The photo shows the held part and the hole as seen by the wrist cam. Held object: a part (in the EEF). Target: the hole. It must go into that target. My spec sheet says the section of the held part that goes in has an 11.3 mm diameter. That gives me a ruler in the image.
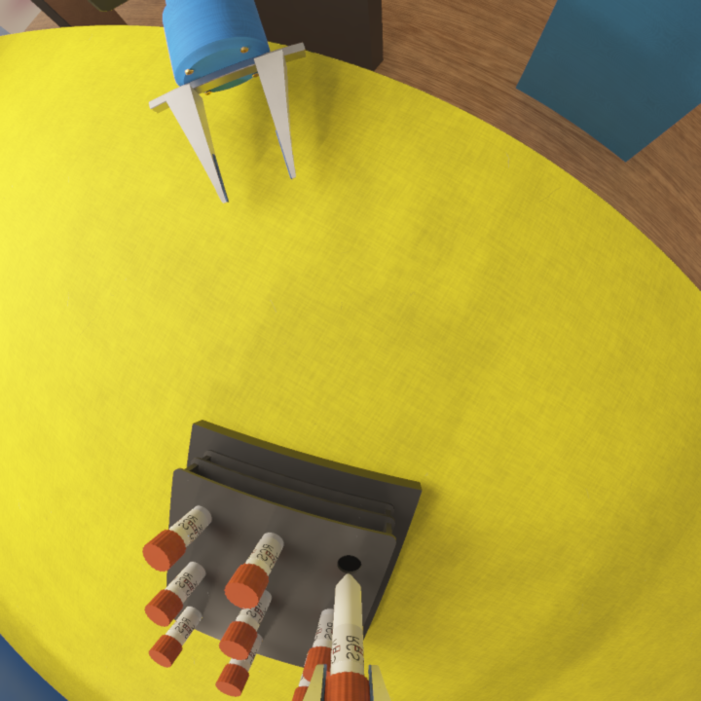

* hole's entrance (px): (349, 564)
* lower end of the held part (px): (348, 576)
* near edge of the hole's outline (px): (350, 555)
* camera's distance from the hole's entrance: 18.5 cm
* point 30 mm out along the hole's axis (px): (342, 603)
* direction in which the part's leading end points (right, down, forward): [0.01, -0.01, 1.00]
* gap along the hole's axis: 6 mm
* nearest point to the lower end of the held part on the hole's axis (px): (348, 571)
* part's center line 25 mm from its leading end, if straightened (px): (342, 609)
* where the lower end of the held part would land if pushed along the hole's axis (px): (349, 569)
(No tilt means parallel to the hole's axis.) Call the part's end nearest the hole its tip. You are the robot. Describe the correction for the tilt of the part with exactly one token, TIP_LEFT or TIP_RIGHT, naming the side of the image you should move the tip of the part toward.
TIP_RIGHT
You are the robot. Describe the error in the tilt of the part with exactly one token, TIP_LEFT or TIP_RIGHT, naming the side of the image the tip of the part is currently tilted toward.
TIP_LEFT
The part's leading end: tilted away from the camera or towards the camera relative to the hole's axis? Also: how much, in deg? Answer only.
0°
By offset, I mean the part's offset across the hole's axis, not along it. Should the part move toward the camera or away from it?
toward
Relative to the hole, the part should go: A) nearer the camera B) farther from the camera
A
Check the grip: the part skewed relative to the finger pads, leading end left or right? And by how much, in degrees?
0°
